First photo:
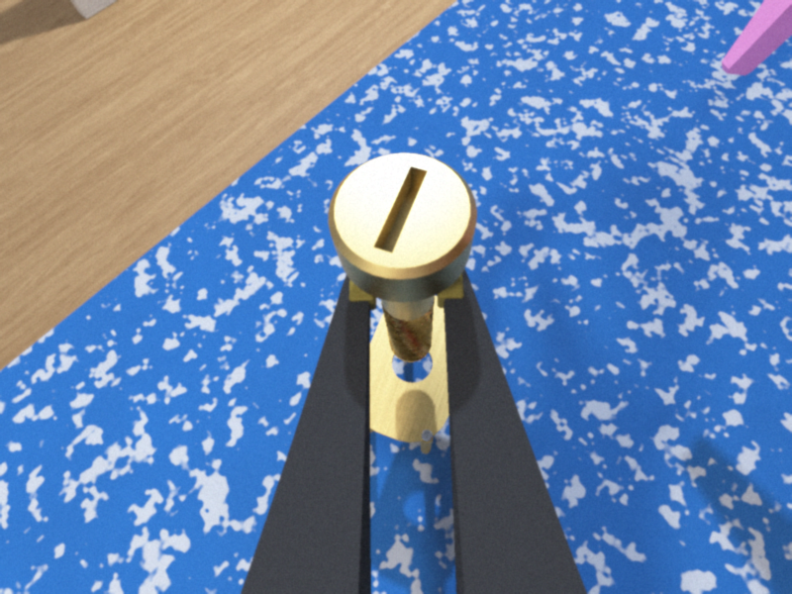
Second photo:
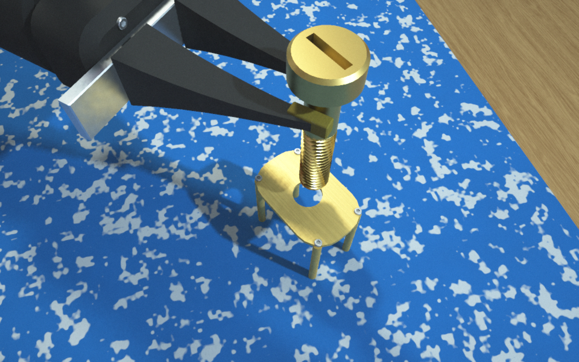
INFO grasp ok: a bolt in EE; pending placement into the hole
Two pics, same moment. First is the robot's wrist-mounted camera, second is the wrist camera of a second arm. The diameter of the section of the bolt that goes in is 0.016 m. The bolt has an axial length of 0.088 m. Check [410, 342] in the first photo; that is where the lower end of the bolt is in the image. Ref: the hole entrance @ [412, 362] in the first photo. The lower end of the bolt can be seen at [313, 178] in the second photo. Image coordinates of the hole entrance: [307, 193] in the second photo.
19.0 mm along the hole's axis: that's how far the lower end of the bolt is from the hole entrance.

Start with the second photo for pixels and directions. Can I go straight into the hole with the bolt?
Not yet. Move the bolt 2.3 mm left and 0.8 mm to the far side. Then guide it straight in.
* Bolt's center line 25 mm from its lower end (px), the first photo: [409, 319]
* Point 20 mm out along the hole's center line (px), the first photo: [411, 348]
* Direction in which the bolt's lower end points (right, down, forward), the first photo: [0.05, 0.40, 0.92]
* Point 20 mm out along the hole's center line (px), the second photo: [309, 175]
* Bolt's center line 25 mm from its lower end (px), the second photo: [316, 151]
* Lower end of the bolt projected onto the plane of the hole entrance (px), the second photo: [311, 195]
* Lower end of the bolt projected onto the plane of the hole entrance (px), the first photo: [411, 356]
